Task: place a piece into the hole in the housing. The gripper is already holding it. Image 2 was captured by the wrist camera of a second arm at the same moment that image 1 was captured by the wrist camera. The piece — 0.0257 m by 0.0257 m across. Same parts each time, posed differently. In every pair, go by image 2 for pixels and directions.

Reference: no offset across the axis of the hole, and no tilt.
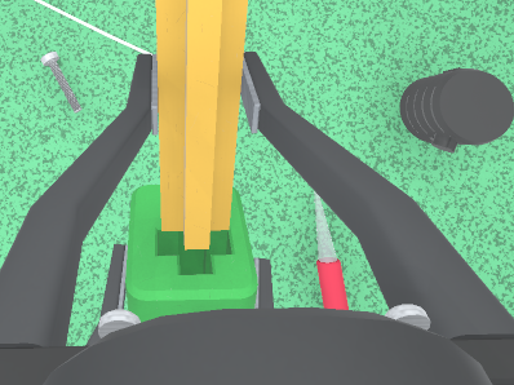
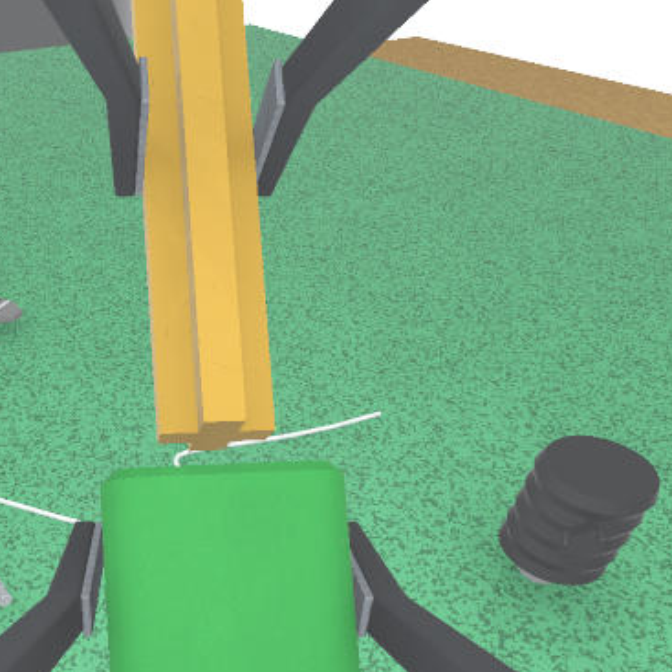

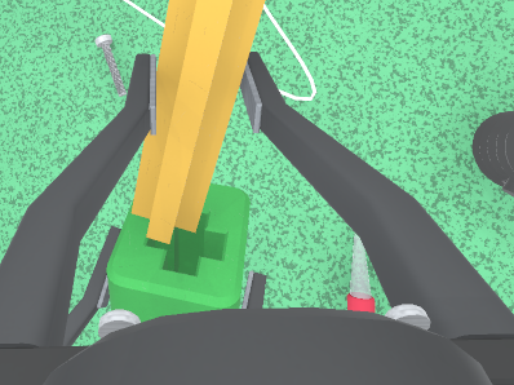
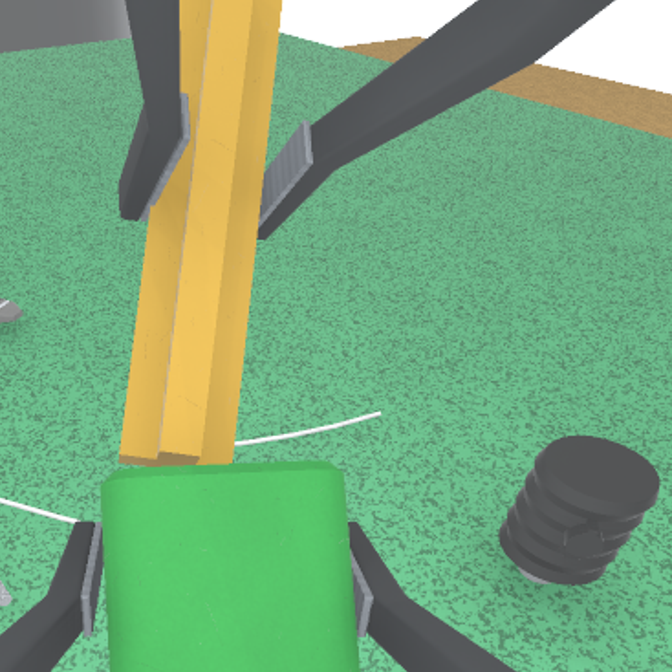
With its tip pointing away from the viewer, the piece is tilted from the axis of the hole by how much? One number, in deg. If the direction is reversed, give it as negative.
-1
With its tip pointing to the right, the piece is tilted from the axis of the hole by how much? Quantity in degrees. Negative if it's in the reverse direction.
-10
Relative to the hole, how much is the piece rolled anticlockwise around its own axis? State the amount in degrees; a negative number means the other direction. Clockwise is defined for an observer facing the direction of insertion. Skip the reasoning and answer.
0
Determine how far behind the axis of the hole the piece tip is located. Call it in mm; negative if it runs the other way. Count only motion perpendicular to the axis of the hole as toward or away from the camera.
3.5
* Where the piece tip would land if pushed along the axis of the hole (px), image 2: (175,489)

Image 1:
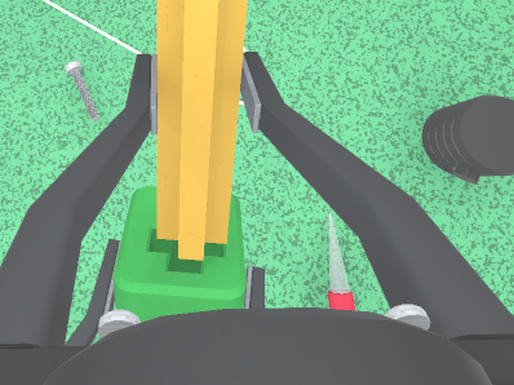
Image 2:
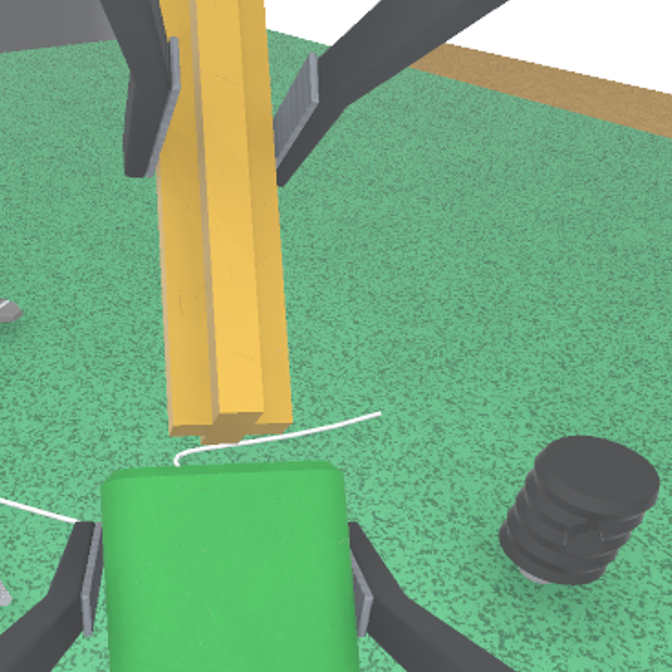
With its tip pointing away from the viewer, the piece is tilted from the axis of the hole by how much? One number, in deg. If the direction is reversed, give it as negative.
0
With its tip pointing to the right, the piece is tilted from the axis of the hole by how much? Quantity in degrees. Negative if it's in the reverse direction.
-1
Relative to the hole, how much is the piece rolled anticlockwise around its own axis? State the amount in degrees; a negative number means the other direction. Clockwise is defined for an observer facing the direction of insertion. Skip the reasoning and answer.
0
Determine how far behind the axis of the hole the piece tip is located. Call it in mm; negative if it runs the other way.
-5.6
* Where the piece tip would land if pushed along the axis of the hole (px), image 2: (233,478)

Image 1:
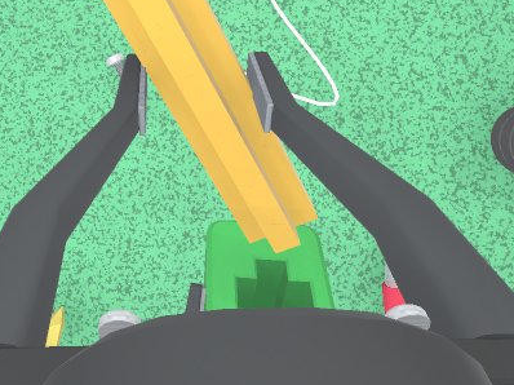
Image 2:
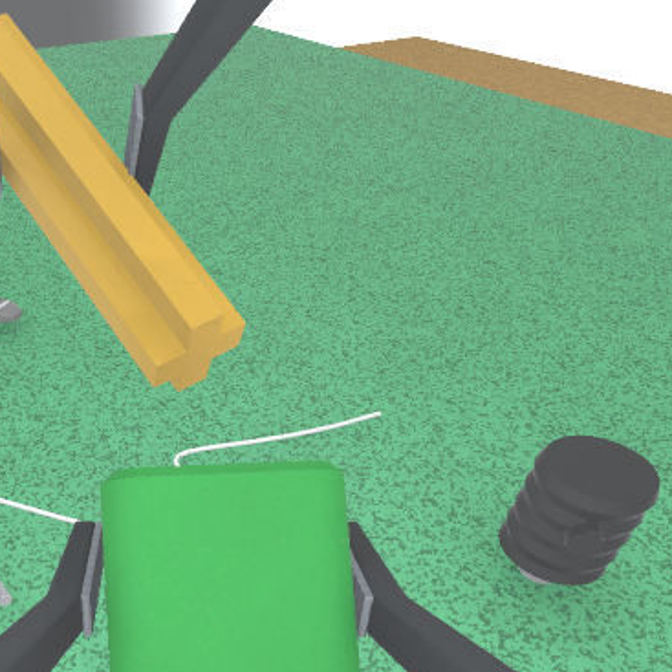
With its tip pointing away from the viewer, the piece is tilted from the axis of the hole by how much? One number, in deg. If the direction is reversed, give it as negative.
-7
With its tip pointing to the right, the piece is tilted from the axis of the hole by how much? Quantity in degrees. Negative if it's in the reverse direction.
30
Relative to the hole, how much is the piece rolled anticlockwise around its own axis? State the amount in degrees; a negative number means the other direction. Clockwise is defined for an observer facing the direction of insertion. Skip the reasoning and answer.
5
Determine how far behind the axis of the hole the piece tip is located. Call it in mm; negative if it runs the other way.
8.6
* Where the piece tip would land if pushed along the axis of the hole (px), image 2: (208,490)

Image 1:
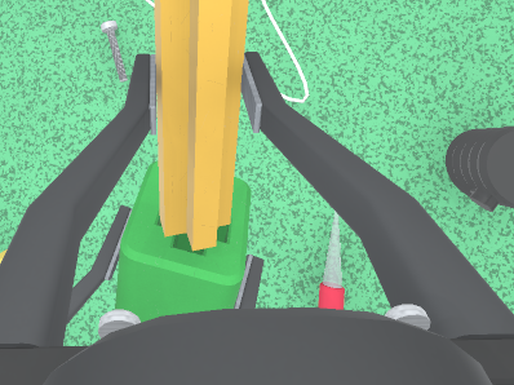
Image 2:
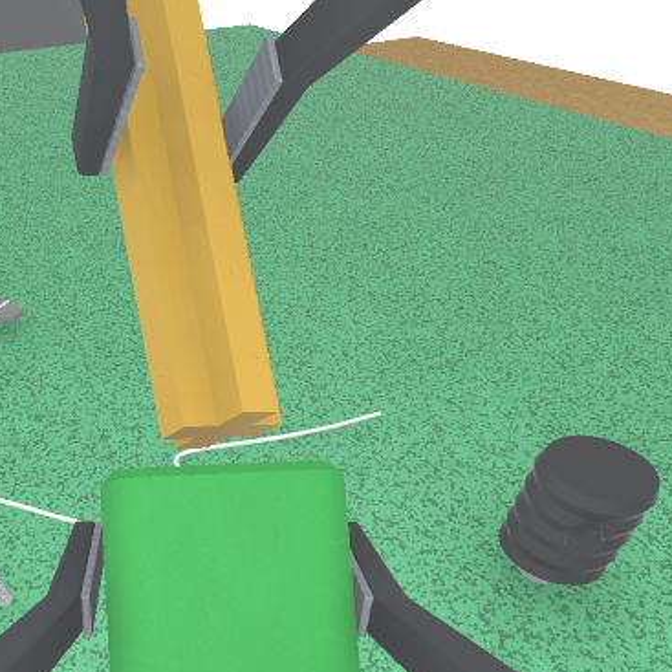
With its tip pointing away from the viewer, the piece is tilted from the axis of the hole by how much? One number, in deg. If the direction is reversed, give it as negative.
1
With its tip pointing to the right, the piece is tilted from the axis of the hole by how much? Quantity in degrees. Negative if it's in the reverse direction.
7
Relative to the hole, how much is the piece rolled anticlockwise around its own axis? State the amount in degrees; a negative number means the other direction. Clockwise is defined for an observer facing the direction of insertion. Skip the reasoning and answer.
25
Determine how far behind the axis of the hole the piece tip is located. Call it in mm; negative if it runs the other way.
-8.5
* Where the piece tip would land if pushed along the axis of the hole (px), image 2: (226,476)

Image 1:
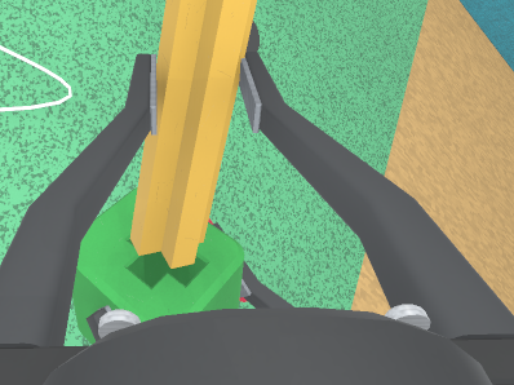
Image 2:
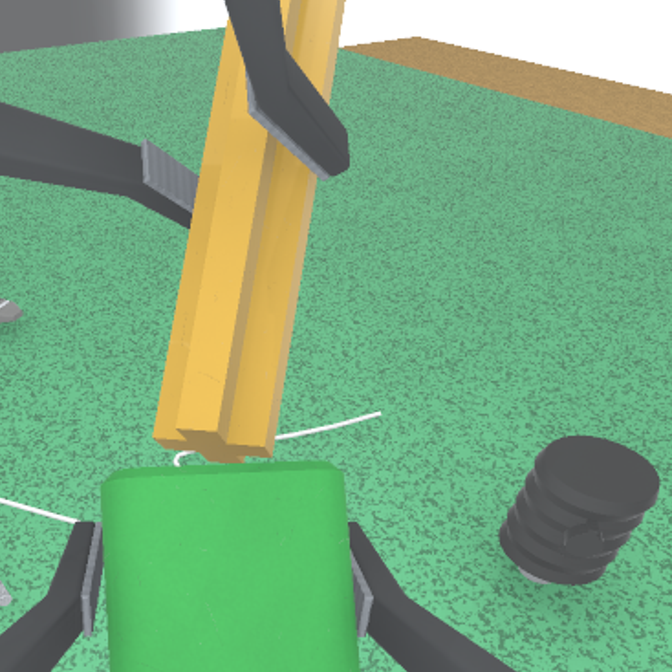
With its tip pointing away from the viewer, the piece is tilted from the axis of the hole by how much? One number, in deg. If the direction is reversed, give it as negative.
-2
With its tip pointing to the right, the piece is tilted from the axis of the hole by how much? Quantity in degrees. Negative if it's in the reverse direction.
-13
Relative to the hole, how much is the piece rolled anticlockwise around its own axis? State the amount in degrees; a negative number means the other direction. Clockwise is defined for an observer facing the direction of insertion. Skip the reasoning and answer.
-24
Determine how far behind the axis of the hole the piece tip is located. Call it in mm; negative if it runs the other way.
-1.9
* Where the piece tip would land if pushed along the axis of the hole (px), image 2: (214,482)
